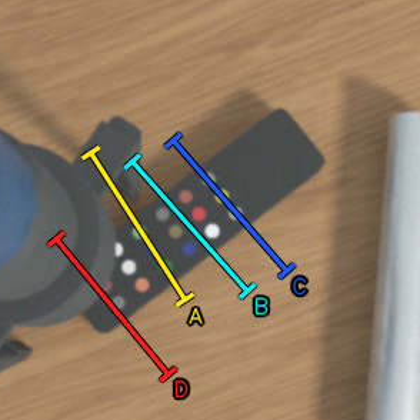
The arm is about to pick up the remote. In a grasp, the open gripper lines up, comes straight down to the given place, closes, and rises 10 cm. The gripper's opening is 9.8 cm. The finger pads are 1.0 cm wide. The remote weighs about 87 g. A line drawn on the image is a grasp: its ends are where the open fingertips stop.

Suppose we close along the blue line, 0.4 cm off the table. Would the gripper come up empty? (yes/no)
no
